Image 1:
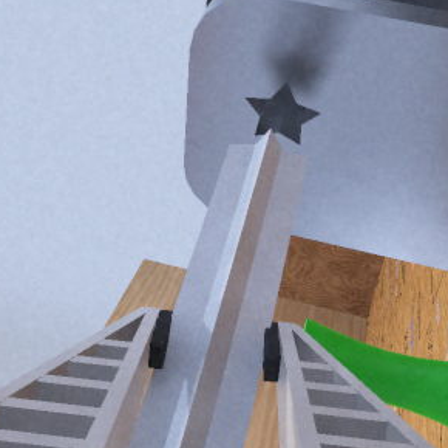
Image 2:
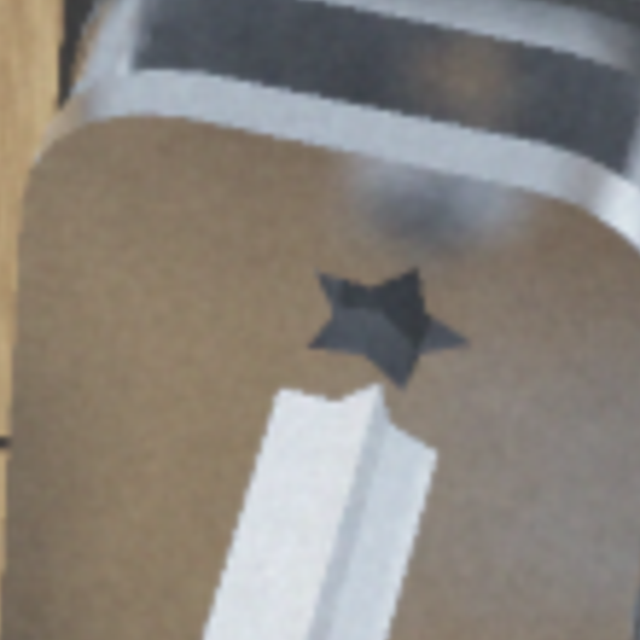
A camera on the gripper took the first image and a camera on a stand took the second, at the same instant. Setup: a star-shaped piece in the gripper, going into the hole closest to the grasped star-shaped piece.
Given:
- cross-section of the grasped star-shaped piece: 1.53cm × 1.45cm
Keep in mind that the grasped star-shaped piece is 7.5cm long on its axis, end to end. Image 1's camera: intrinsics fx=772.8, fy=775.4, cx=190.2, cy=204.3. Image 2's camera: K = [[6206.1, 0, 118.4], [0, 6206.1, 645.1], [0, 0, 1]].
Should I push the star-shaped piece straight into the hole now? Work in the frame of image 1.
No. Twist the star-shaped piece 2° clockwise, as seen from its tail end. Then push it straight in.
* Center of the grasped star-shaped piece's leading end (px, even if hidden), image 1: [267, 159]
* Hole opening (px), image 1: [281, 115]
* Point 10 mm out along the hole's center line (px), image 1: [272, 145]
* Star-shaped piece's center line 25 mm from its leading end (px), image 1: [242, 250]
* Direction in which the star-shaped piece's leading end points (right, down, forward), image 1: [0.25, -0.67, 0.70]
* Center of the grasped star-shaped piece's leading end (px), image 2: [350, 434]
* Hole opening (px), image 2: [383, 324]
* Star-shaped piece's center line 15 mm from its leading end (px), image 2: [315, 553]
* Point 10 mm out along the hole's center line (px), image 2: [359, 399]
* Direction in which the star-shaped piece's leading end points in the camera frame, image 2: [0.23, -0.73, 0.65]
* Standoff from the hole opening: 14.5 mm
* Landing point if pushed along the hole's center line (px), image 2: [385, 325]
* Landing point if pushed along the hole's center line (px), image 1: [281, 114]
